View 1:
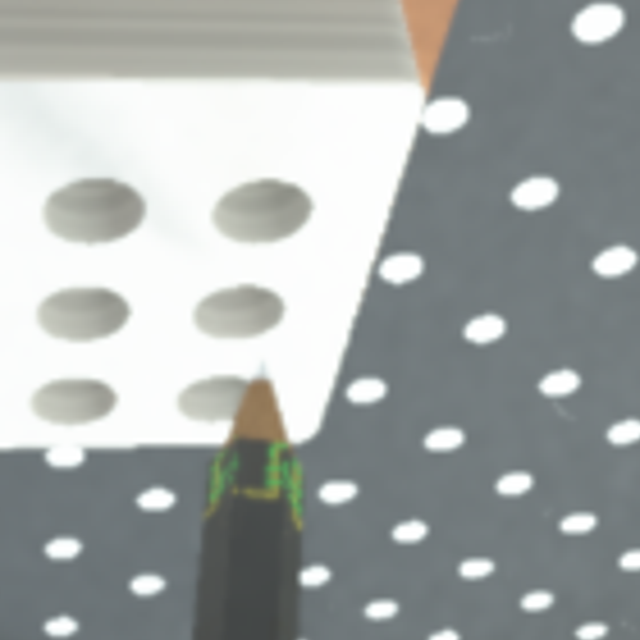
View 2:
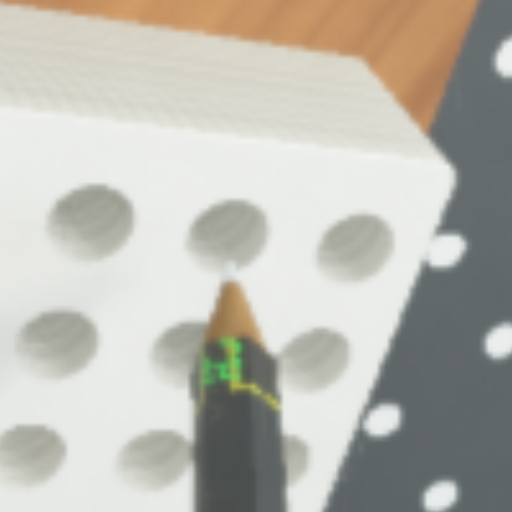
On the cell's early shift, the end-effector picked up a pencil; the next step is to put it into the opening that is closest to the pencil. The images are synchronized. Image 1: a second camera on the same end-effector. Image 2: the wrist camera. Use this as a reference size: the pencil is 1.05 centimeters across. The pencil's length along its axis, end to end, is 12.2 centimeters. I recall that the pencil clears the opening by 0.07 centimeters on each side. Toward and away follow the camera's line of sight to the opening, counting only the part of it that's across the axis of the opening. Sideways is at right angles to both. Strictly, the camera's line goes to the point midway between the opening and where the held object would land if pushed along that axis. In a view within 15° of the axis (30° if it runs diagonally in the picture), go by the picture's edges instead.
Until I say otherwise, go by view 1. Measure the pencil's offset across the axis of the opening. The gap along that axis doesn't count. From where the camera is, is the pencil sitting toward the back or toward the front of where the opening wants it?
front

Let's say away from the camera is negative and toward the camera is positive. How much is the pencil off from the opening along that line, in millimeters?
+2.7 mm

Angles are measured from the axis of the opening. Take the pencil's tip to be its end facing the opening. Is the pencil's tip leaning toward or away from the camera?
It's leaning away from the camera.

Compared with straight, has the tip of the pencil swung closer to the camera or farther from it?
farther

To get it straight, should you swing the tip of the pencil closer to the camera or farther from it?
closer

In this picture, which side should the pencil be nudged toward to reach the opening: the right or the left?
It should be nudged toward the left.

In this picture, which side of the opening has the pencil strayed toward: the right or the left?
It has strayed toward the right.

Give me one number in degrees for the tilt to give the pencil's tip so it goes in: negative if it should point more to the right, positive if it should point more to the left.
+8°

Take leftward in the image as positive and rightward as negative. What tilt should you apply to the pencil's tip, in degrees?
8°

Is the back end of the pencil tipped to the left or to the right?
left
